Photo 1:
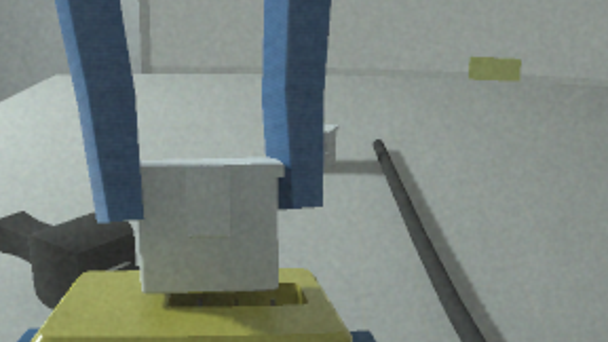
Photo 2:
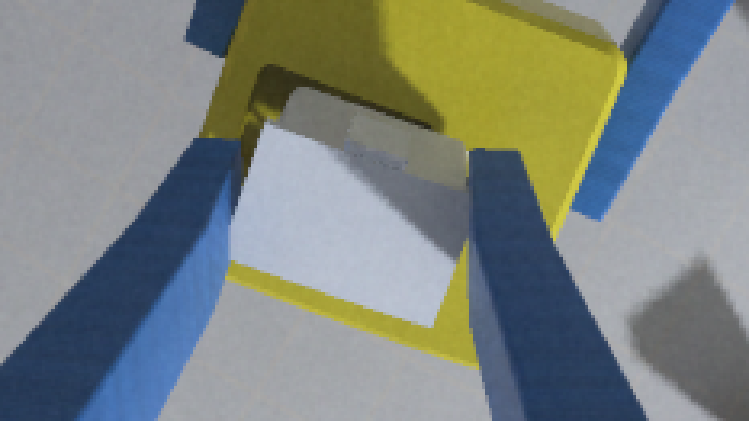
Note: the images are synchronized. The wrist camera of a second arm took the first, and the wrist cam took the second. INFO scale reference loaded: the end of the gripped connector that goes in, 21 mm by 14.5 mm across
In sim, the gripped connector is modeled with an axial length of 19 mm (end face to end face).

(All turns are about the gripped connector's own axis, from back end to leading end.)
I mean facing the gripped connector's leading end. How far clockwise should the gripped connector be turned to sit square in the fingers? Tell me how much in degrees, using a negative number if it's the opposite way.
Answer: 18.1

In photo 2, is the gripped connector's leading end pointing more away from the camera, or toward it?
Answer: away
